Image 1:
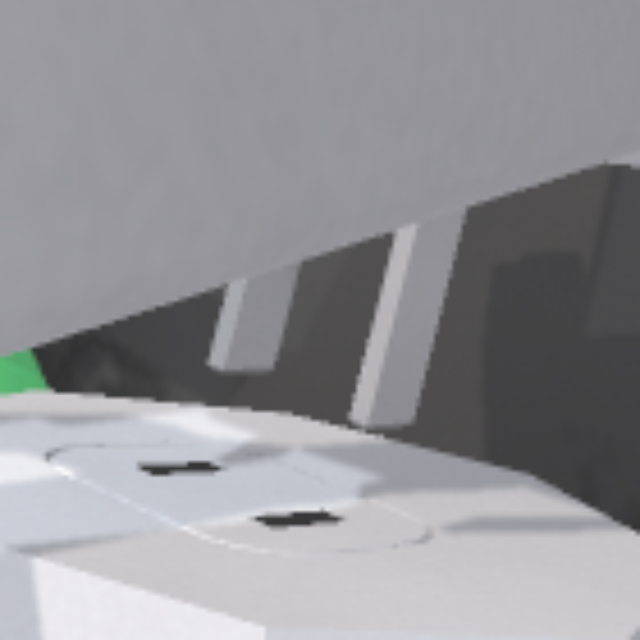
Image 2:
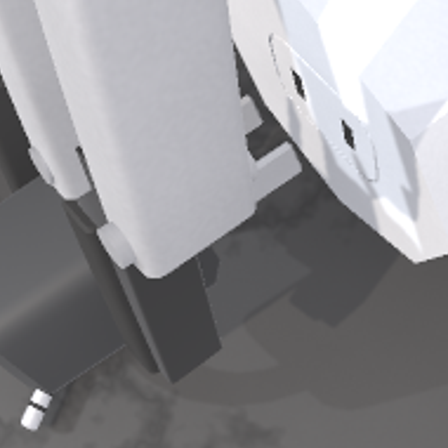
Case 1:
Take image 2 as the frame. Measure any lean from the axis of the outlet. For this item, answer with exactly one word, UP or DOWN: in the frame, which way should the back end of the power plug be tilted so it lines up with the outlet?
DOWN
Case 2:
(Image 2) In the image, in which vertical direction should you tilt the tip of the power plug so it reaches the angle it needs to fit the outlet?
Up
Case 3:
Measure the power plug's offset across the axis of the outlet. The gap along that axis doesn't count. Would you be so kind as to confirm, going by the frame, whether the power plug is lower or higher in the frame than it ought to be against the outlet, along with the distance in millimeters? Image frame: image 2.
Higher, 2 mm
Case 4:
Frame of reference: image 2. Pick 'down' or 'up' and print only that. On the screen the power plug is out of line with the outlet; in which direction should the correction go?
down
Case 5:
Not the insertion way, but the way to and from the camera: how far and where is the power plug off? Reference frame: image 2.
3 mm too far from the camera
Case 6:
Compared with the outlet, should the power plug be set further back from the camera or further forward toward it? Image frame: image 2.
Further forward
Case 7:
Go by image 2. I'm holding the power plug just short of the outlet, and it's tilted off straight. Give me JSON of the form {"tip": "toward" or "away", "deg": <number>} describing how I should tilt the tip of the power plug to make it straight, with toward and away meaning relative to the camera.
{"tip": "away", "deg": 4}
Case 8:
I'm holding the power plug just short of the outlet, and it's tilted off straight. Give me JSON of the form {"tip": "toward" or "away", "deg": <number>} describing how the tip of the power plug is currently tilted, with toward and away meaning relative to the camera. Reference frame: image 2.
{"tip": "toward", "deg": 4}
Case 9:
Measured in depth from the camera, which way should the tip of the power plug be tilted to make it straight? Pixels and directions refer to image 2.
Away from the camera
